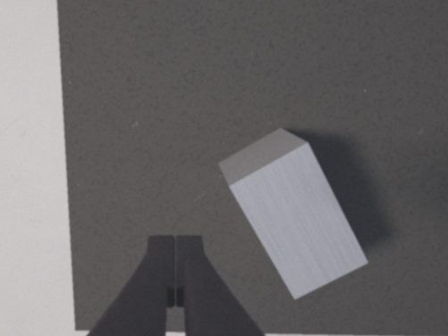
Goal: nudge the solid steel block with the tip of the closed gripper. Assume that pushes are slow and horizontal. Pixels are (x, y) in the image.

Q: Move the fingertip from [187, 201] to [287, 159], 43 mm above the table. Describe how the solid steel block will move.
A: It slides, and turns clockwise by about 45° (seen from above).
